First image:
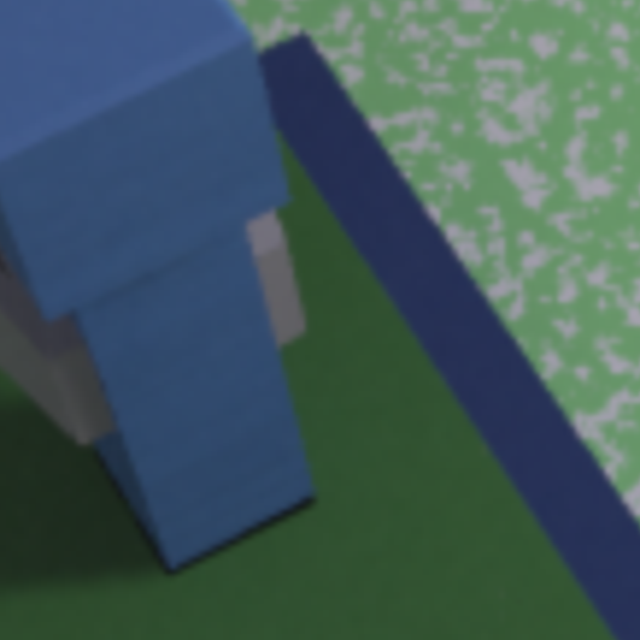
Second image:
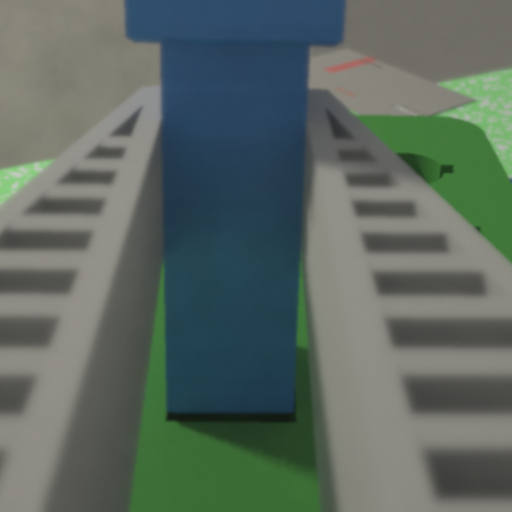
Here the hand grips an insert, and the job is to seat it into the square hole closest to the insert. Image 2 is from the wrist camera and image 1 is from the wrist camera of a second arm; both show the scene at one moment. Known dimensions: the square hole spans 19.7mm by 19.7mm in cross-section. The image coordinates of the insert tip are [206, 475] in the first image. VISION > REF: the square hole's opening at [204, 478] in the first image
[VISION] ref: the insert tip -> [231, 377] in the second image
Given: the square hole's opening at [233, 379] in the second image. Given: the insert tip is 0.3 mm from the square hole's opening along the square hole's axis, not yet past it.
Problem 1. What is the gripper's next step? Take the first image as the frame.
It's lined up and straight, so guide it straight in.
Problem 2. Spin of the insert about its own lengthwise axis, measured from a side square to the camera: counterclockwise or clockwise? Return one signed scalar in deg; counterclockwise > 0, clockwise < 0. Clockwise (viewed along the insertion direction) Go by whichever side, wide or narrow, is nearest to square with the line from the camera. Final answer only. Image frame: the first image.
12.7
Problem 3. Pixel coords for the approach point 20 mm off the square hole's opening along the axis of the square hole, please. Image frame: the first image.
[175, 385]
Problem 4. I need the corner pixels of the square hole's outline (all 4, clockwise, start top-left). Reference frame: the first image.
[93, 453], [240, 380], [317, 502], [168, 579]
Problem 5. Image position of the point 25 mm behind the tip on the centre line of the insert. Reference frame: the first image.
[170, 361]
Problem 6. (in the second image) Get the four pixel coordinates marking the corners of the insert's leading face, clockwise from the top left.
[182, 346], [281, 346], [284, 412], [175, 412]
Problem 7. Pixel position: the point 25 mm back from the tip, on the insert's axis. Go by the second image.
[233, 241]
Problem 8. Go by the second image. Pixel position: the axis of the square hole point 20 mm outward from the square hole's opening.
[234, 272]
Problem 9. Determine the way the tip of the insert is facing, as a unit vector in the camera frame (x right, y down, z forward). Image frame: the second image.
[-0.04, 0.93, 0.38]
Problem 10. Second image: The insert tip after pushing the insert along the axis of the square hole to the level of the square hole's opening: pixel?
[231, 379]
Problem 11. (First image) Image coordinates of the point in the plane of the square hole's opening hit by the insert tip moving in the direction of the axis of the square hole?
[207, 477]
